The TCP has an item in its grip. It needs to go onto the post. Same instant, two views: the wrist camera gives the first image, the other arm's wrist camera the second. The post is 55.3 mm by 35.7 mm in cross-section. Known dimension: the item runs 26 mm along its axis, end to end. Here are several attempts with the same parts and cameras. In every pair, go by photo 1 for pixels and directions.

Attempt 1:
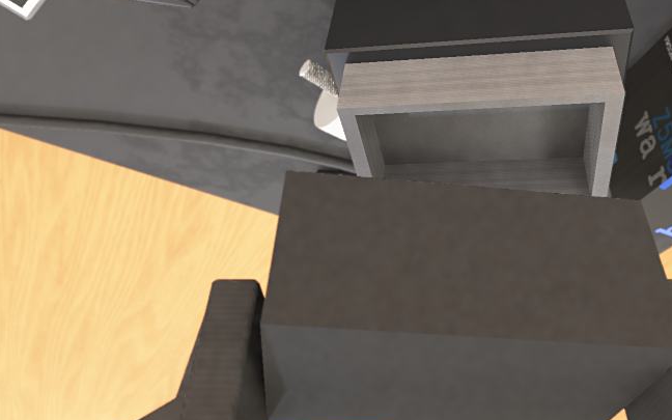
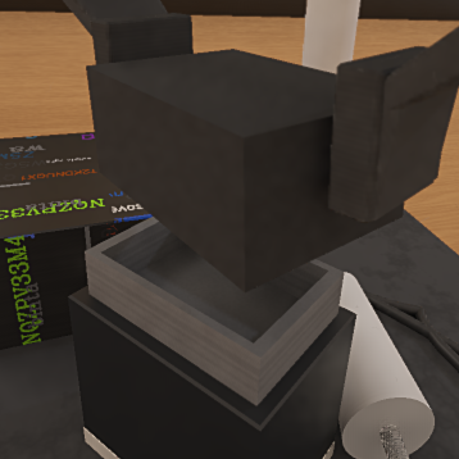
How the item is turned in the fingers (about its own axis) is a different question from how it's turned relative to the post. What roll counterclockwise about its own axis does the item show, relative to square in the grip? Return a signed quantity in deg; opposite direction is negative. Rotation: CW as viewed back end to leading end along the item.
-8
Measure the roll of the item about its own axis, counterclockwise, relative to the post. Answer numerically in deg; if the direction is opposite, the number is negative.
-16
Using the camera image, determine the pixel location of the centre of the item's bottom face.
x=445, y=249
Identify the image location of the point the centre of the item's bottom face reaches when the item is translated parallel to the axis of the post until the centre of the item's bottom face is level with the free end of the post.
x=447, y=160

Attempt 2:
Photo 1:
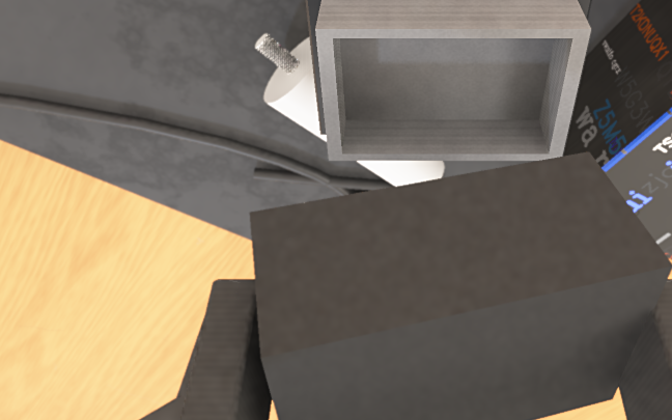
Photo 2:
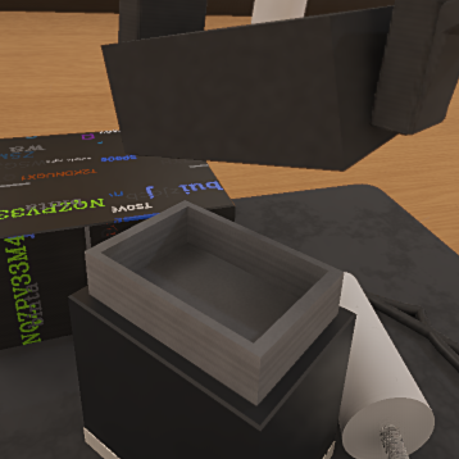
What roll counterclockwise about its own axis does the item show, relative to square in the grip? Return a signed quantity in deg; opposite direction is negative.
0
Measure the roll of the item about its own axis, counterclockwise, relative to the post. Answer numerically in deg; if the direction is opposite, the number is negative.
0
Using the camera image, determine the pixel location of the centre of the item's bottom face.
x=425, y=254
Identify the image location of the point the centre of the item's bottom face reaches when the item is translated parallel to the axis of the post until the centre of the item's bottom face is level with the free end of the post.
x=420, y=145

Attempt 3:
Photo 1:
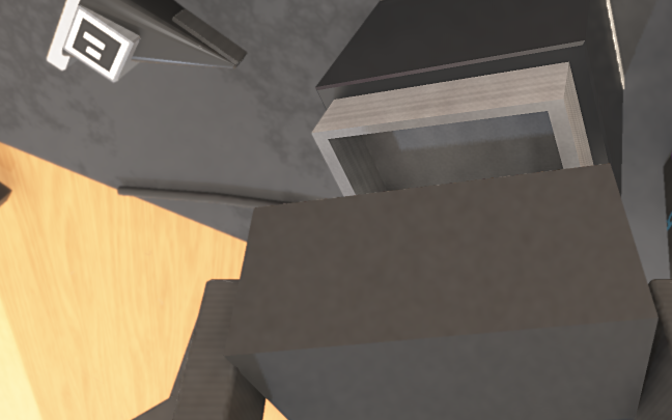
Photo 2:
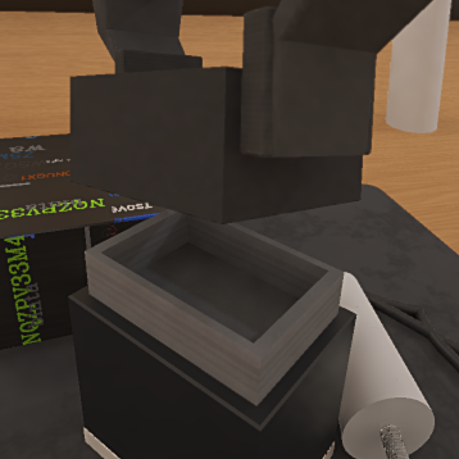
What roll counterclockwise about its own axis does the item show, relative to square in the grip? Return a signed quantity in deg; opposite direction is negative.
11
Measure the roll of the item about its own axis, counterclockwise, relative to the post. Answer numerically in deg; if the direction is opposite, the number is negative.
-11
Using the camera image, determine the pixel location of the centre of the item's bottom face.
x=442, y=249
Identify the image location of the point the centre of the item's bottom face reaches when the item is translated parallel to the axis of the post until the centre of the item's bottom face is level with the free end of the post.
x=463, y=183

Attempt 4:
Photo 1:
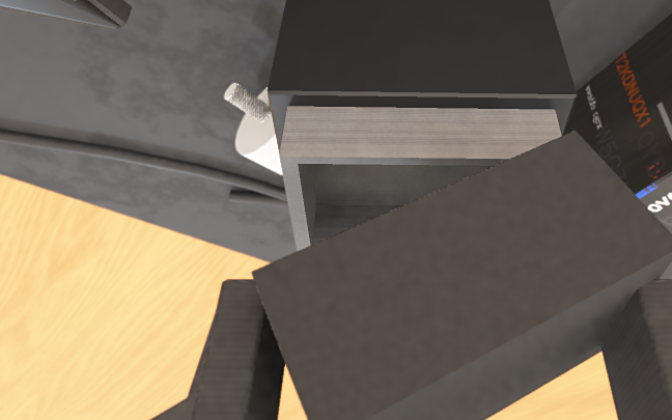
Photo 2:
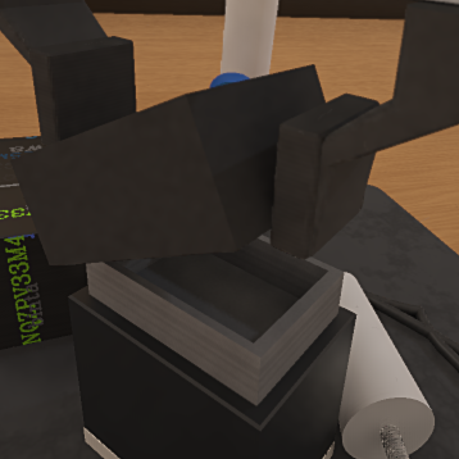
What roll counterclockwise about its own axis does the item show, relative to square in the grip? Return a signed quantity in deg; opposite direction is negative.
-1
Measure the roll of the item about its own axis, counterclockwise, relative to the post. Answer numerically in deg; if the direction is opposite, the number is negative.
1
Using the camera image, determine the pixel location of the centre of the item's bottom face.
x=423, y=254
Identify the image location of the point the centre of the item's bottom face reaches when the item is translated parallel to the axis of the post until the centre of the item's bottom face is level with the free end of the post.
x=420, y=192
